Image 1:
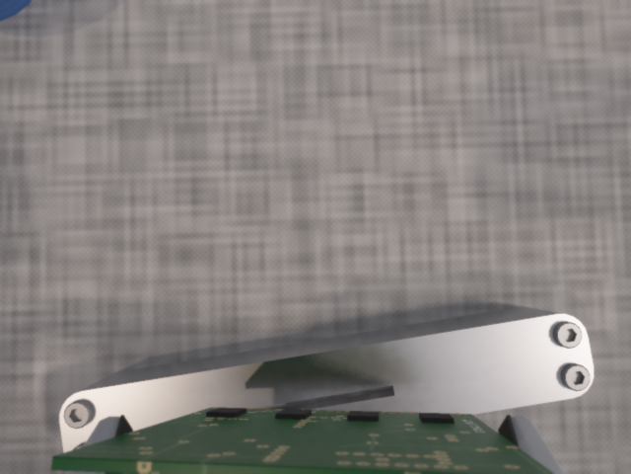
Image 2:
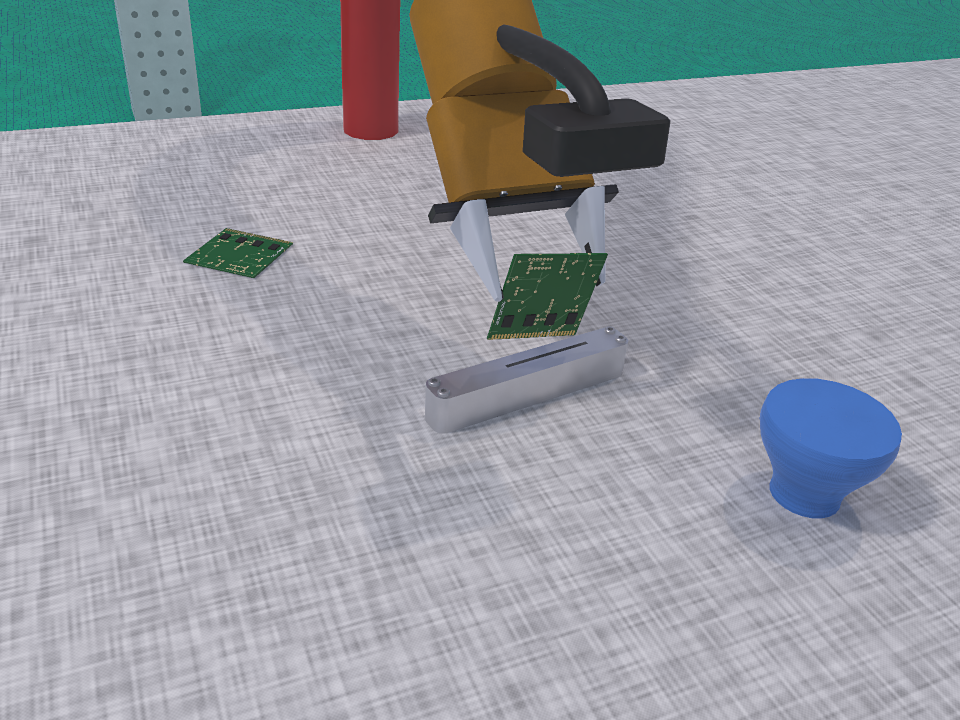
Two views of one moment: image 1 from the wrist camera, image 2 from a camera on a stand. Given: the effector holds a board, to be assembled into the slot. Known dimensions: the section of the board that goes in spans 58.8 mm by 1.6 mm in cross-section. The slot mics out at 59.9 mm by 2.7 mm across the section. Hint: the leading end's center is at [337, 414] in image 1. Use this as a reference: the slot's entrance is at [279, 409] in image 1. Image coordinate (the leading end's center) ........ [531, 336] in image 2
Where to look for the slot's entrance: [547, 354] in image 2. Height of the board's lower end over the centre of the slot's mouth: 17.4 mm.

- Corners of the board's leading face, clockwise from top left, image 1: [215, 407], [466, 413], [467, 421], [214, 414]
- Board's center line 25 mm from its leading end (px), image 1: [324, 429]
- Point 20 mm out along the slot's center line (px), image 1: [273, 433]
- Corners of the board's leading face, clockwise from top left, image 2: [487, 338], [572, 333], [573, 335], [488, 340]
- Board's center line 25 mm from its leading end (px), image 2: [543, 303]
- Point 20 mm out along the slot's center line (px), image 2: [551, 326]
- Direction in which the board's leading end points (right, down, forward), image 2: [-0.24, 0.74, 0.63]
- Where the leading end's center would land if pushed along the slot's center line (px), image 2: [529, 361]
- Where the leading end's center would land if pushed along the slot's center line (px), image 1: [334, 395]
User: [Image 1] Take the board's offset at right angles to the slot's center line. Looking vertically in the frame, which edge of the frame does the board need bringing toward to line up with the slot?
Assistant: The bottom edge
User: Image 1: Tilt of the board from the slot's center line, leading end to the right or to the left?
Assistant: Right
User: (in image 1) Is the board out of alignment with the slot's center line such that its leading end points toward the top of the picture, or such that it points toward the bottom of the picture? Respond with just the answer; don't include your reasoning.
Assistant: Down
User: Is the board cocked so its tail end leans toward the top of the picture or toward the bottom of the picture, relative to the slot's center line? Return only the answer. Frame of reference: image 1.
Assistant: Up
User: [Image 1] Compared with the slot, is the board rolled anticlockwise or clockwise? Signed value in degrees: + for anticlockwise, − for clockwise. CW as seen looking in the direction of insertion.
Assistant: -9
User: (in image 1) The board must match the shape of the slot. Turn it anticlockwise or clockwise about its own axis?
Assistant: Anticlockwise
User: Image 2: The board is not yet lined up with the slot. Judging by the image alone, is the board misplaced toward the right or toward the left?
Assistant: Toward the left
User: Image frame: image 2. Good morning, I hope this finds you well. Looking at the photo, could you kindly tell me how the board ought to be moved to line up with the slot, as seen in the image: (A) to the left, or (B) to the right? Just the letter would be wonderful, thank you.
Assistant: B
